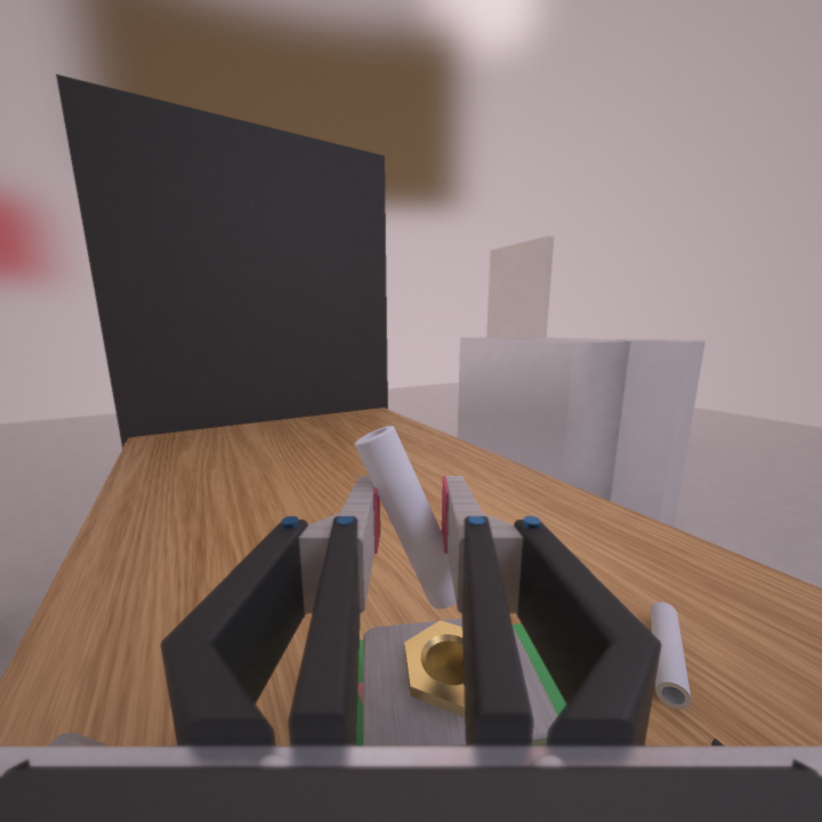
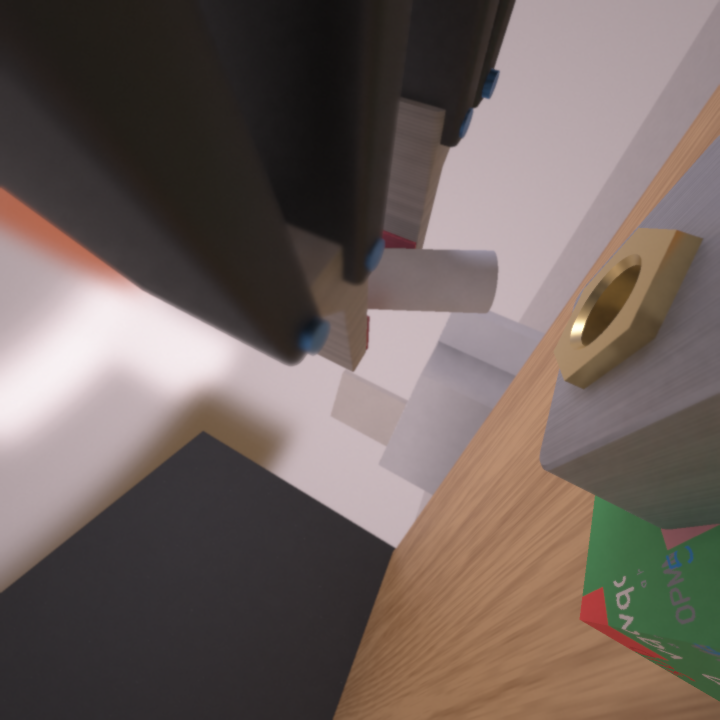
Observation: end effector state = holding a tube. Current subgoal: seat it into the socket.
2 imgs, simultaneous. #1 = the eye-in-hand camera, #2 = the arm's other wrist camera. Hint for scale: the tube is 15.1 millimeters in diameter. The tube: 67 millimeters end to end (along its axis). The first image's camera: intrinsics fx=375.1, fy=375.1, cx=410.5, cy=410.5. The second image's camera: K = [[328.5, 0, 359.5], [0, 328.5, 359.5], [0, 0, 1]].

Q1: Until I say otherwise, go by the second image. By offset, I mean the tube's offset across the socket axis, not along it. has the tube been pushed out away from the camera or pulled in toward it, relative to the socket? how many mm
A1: pushed out away from the camera, 3 mm

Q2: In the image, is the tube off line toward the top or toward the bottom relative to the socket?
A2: Toward the bottom

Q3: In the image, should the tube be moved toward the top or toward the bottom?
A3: Top

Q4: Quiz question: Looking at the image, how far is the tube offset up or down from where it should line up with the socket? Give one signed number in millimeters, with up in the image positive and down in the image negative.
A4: -5 mm

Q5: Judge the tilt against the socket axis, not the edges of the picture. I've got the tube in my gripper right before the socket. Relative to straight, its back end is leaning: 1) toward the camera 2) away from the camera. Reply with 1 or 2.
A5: 1

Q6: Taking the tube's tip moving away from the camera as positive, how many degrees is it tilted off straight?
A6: 15°

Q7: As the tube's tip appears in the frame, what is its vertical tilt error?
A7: Tip tilted up
